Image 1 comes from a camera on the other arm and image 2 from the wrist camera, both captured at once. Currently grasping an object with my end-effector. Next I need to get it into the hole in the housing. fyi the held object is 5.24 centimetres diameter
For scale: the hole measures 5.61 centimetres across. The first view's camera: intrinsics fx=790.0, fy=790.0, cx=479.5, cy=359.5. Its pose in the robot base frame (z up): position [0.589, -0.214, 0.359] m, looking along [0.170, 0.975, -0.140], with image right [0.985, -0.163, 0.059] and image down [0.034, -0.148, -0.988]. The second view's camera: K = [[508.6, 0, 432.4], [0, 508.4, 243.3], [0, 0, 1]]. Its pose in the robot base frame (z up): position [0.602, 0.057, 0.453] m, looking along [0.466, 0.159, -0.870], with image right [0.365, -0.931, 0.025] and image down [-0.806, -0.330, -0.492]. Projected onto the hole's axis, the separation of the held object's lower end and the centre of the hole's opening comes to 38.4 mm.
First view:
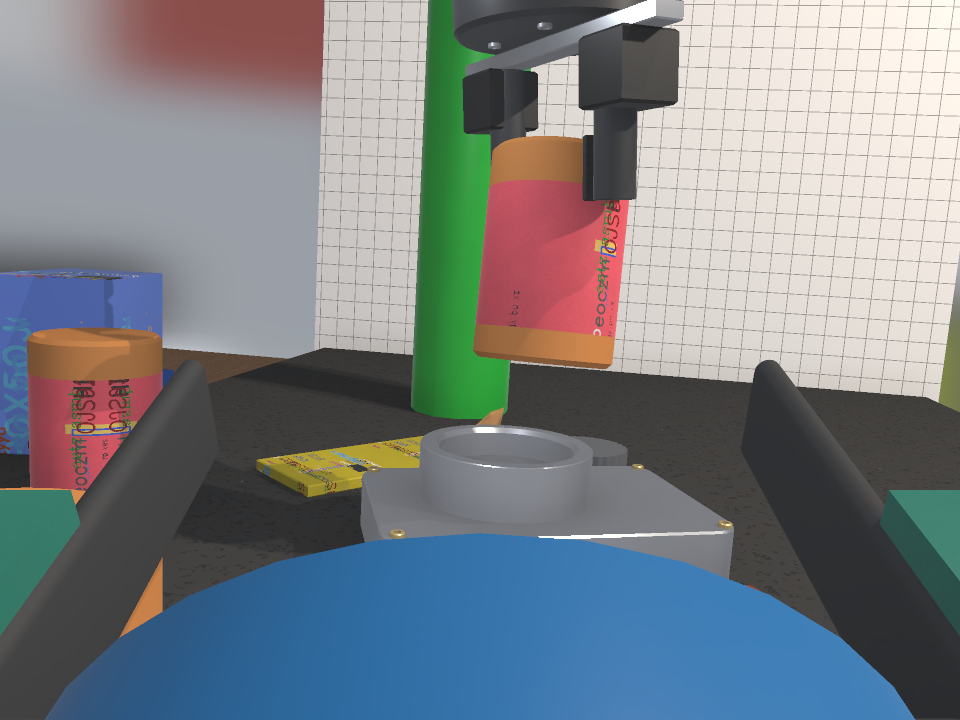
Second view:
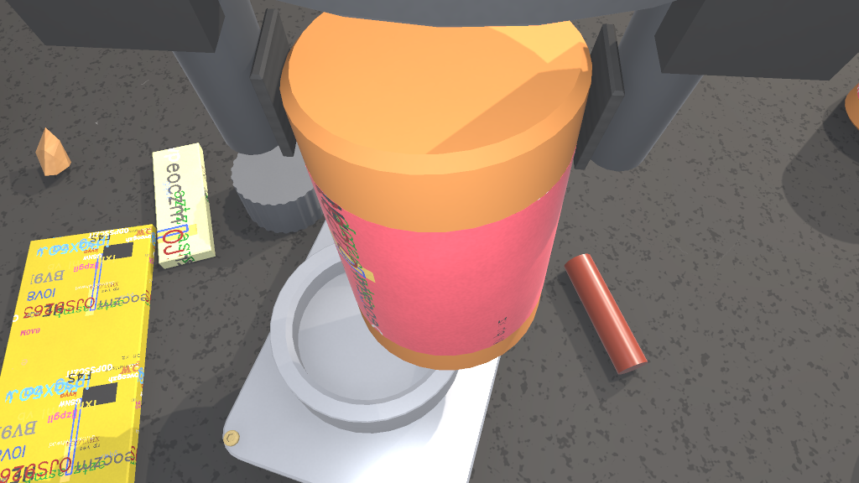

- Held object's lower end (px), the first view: [541, 362]
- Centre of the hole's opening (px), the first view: [506, 444]
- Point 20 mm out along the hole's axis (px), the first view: [509, 396]
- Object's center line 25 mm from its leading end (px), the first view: [548, 296]
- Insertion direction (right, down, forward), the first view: [-0.06, 0.99, 0.14]
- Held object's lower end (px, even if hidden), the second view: [448, 286]
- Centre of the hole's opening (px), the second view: [369, 319]
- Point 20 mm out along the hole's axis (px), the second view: [364, 297]
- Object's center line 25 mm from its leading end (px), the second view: [445, 237]
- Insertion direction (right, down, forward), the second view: [-0.03, 0.49, 0.87]
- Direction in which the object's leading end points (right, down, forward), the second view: [0.06, 0.57, 0.82]
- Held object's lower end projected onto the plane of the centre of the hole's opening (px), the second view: [442, 331]
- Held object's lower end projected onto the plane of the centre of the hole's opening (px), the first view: [534, 461]

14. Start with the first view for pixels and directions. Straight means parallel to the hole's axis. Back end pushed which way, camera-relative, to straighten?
Toward the camera.

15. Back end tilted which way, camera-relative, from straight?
Away from the camera.

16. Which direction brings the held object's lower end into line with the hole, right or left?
Left

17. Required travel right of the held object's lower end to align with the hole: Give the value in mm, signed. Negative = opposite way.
-12

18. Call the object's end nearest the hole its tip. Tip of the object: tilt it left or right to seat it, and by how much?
Right by 2°

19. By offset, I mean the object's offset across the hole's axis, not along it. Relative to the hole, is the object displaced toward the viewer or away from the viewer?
Toward the viewer

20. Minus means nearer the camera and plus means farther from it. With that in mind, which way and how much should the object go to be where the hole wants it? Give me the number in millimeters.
+24 mm

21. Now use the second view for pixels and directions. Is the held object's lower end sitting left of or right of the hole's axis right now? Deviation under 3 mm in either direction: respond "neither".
Right

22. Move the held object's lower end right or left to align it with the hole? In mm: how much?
26 mm left

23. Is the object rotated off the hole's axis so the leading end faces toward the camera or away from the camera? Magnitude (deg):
6° toward
